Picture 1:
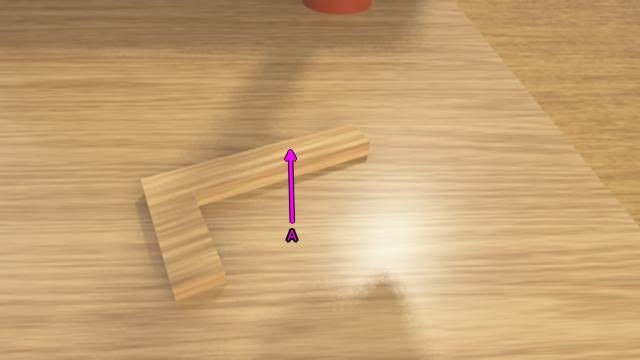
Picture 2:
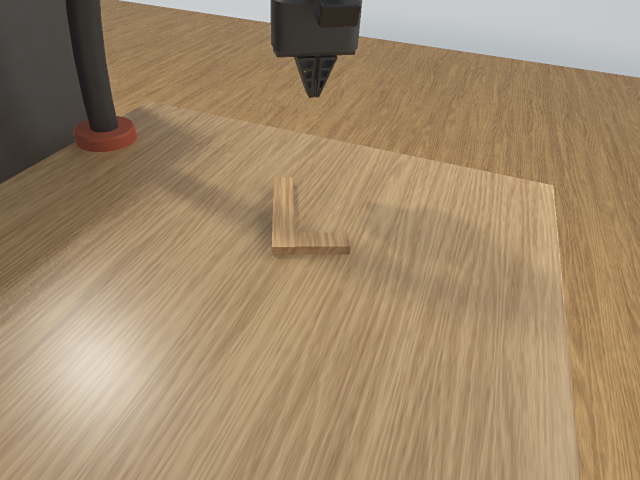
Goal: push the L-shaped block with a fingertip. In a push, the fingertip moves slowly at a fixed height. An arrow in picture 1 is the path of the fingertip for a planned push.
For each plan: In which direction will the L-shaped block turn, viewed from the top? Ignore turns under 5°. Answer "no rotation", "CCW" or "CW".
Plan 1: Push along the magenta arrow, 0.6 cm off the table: CCW
